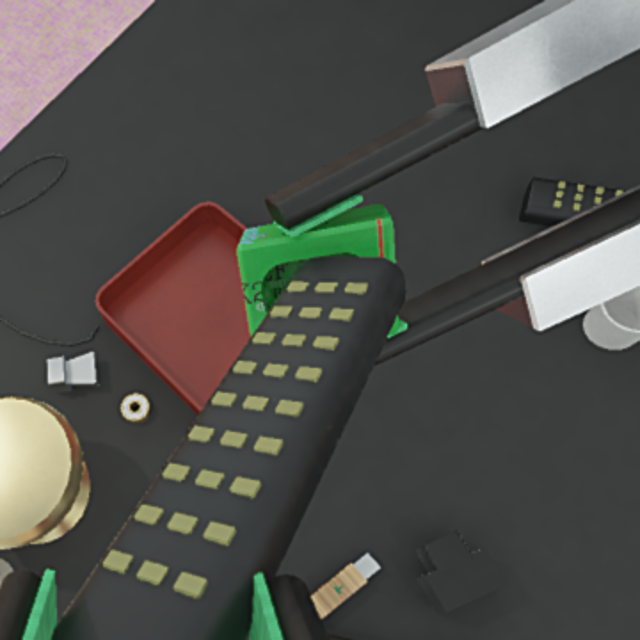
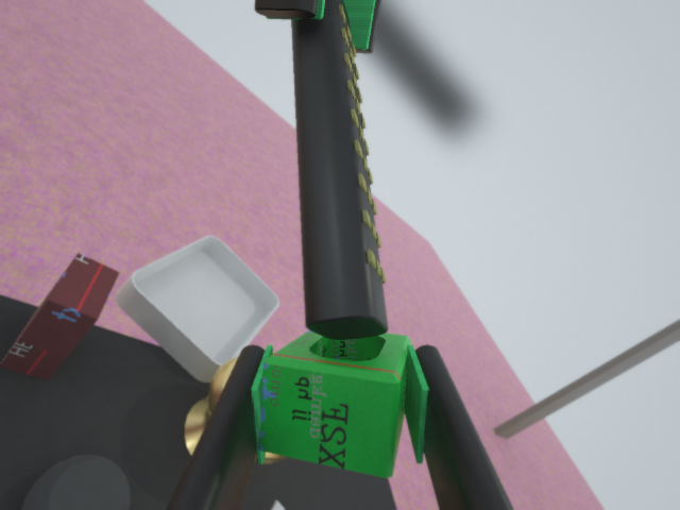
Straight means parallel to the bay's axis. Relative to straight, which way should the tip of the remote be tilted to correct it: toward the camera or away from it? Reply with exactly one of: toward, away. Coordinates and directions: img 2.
away
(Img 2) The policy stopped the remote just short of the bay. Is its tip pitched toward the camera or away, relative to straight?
Its tip is pitched toward the camera.
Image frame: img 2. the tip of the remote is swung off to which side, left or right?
right
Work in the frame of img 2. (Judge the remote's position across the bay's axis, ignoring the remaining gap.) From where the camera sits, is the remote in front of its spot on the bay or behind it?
in front
